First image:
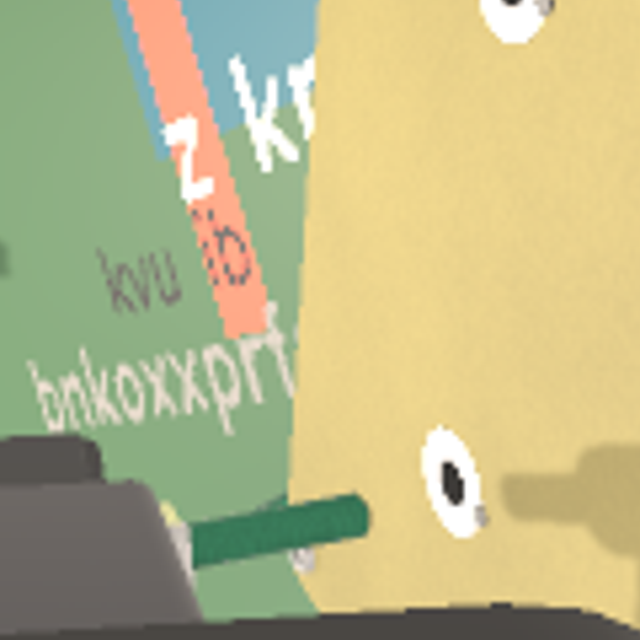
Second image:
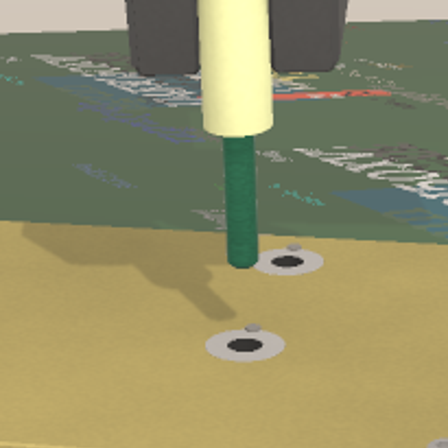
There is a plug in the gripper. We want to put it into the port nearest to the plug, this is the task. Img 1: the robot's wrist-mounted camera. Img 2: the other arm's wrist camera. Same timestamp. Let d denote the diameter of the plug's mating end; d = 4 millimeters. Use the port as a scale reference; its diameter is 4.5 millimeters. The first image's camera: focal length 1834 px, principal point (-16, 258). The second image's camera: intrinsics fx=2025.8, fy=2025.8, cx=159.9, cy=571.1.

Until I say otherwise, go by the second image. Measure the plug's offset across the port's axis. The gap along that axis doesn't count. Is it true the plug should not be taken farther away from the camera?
Yes
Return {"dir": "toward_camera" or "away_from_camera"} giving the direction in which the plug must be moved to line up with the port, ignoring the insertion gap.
{"dir": "toward_camera"}
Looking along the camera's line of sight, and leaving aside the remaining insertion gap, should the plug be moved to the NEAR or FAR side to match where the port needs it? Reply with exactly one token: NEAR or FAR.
NEAR
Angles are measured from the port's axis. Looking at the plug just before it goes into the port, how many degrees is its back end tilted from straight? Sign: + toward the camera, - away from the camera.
+2.2°
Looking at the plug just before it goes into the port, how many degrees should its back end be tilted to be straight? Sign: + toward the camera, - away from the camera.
-2.2°
